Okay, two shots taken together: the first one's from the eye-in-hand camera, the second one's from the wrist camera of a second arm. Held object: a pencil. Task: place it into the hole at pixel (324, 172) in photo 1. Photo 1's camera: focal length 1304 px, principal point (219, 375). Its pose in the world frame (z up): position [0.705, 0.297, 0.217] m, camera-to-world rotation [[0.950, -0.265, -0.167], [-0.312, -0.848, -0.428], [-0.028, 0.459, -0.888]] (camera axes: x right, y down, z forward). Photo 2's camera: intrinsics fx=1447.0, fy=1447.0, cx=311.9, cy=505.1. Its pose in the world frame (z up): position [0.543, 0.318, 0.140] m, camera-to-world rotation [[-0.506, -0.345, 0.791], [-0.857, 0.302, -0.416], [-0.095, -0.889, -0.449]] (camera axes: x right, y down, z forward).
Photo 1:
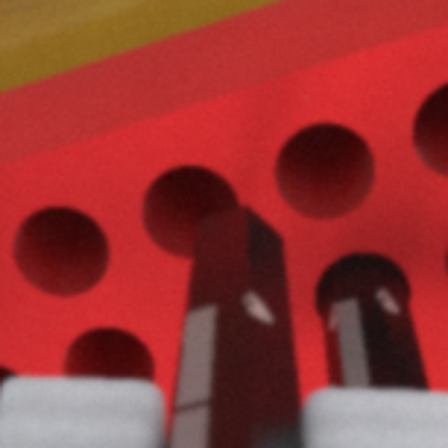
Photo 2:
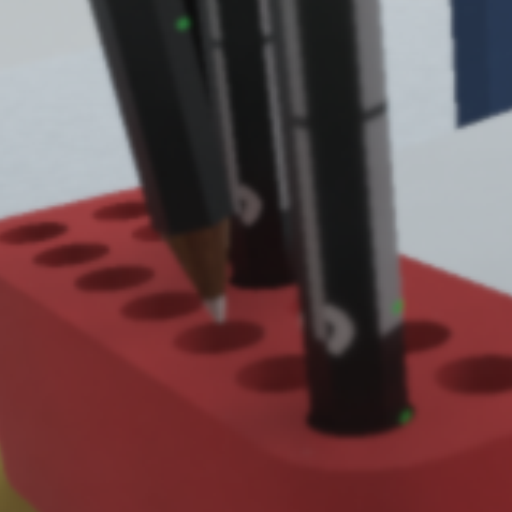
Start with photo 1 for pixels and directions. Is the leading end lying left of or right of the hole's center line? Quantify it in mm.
9.5 mm left

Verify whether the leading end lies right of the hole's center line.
no

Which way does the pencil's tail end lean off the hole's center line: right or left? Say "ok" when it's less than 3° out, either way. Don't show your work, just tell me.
ok

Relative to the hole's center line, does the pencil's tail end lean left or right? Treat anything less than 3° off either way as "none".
none

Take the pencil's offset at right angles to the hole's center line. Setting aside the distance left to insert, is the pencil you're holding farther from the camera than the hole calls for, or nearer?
Farther

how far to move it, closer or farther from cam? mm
closer, 5.0 mm

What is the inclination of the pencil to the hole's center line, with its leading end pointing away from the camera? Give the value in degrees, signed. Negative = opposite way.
7

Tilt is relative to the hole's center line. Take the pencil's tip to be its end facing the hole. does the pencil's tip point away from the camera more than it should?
yes
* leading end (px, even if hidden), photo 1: (237, 221)
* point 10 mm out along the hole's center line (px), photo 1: (329, 204)
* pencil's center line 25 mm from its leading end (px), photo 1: (235, 288)
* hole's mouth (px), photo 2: (163, 305)
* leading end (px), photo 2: (219, 320)
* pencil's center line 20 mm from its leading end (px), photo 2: (175, 151)
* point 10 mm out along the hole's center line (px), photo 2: (151, 225)
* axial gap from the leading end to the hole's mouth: 0.2 mm
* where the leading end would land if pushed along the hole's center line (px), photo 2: (220, 322)
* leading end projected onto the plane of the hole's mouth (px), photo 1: (237, 220)
